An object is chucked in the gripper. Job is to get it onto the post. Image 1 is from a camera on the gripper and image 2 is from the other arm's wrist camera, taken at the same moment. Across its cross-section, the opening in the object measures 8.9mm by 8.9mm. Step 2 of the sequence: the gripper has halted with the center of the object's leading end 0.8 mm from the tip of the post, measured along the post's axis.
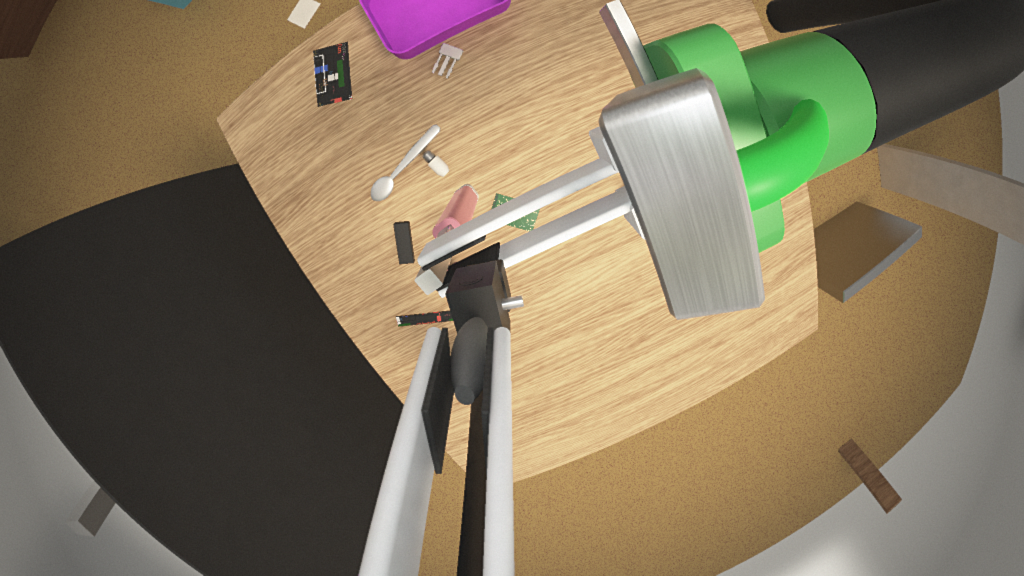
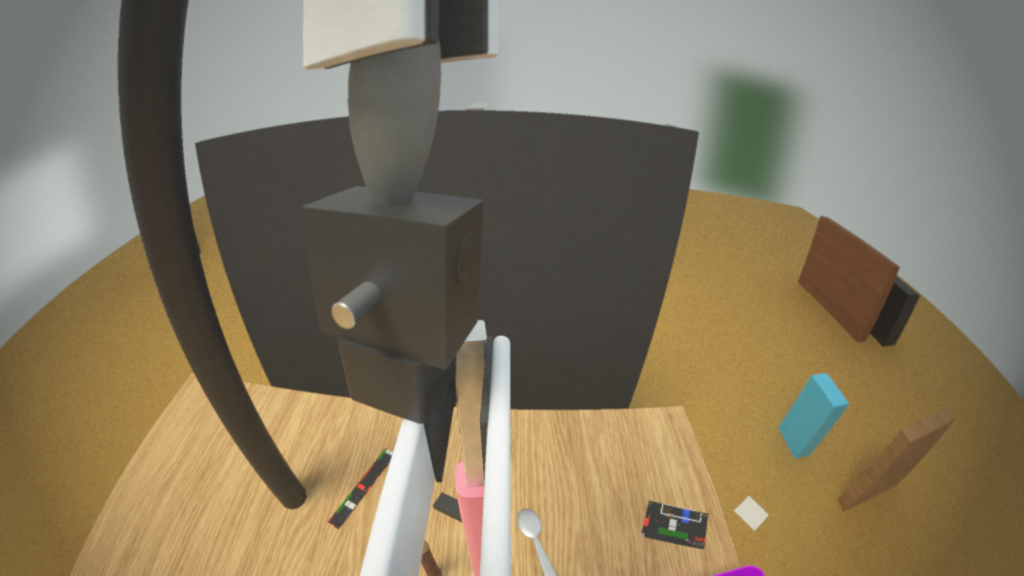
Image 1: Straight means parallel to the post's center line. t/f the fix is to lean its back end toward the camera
false
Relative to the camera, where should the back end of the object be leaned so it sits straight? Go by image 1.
Away from the camera
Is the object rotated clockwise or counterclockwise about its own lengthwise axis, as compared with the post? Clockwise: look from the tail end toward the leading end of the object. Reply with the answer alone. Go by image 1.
clockwise
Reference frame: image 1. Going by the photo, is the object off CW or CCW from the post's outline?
It's off 23° CW.
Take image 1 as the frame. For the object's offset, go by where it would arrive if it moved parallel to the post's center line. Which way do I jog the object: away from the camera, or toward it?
away
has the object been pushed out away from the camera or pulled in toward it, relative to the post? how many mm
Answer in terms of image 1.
pulled in toward the camera, 7.3 mm
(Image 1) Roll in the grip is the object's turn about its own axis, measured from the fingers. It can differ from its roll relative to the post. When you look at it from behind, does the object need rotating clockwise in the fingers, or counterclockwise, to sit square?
clockwise
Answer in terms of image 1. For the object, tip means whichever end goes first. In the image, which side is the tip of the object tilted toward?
Right
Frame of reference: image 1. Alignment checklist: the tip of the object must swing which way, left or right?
left
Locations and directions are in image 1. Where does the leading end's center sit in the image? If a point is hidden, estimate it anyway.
(487, 281)
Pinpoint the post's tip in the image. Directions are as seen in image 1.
(428, 282)
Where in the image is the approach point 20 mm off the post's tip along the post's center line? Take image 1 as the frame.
(418, 307)
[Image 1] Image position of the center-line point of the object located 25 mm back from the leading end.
(481, 310)
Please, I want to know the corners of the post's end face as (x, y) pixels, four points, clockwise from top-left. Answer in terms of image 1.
(413, 280), (429, 268), (443, 284), (427, 295)
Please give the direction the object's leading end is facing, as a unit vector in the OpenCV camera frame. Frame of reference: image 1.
[0.02, -0.39, 0.92]
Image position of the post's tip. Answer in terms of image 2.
(467, 330)
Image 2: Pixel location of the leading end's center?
(404, 385)
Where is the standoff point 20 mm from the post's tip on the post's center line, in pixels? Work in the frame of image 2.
(462, 251)
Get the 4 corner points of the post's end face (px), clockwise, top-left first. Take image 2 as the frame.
(449, 322), (483, 320), (487, 339), (449, 342)
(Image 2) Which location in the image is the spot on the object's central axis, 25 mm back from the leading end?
(394, 266)
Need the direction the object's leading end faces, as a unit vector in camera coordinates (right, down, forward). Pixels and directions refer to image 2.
[-0.08, 0.89, 0.46]
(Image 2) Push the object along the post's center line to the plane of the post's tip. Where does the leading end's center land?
(405, 389)
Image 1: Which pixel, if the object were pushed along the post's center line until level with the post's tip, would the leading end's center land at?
(487, 280)
